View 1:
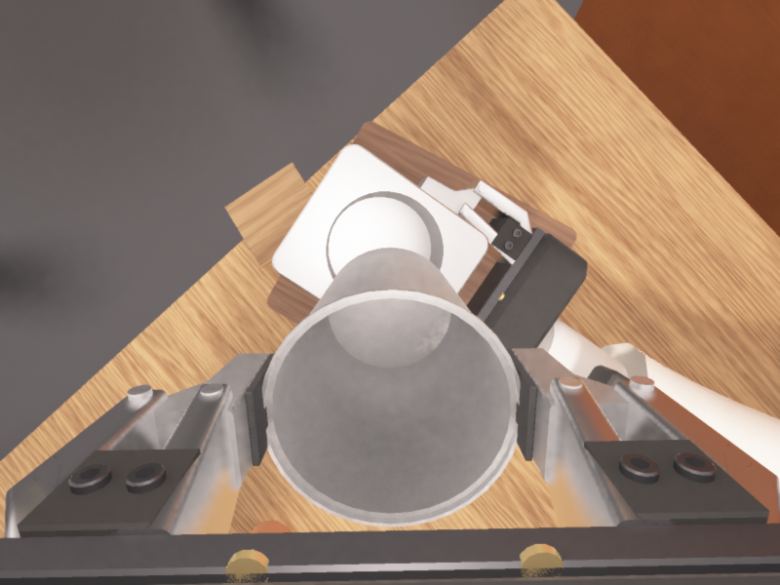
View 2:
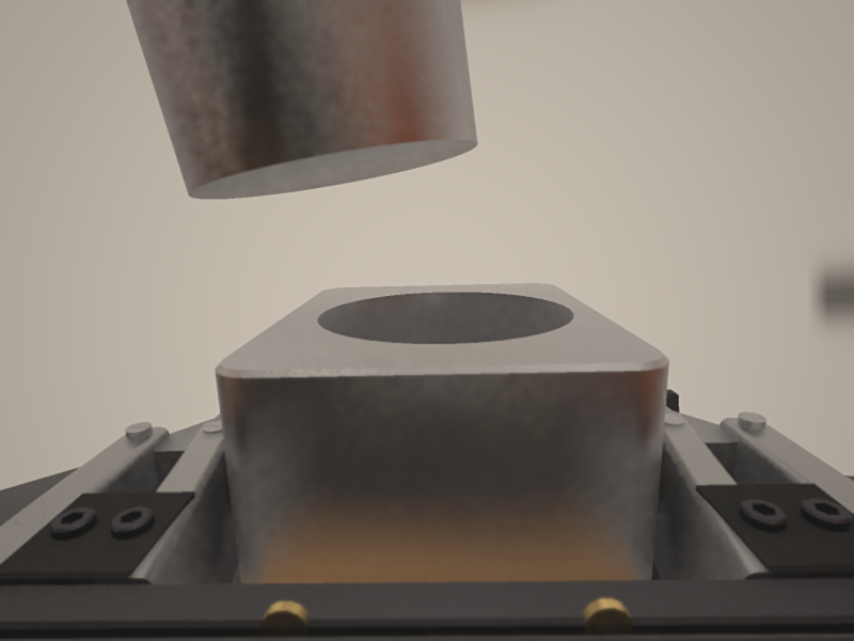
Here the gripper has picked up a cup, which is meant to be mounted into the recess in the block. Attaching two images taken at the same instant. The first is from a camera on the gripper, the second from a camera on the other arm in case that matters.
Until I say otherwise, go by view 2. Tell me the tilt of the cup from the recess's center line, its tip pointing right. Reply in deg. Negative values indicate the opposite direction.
9.1
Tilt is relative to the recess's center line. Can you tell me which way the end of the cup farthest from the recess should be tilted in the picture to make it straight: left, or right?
Right
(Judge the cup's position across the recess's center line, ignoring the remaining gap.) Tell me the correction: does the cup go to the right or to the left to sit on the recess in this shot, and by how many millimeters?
To the right, 21.3 millimeters
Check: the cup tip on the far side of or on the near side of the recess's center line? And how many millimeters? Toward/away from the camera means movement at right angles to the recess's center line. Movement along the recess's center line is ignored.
near side, 11.4 mm
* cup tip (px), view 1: [389, 310]
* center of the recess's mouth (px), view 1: [385, 251]
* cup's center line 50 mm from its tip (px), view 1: [390, 355]
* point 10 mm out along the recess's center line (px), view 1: [386, 252]
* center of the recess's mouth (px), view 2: [444, 311]
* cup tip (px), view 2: [338, 172]
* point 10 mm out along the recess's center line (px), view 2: [443, 268]
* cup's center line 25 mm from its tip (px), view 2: [308, 34]
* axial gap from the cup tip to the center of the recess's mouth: 30.7 mm
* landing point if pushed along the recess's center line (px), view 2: [348, 326]
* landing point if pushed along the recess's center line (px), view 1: [384, 300]
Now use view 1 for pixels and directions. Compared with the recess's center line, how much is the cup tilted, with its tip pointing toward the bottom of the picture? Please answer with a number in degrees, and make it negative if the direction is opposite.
-7.7
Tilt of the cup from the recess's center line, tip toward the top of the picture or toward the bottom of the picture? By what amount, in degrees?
up, 7.7°
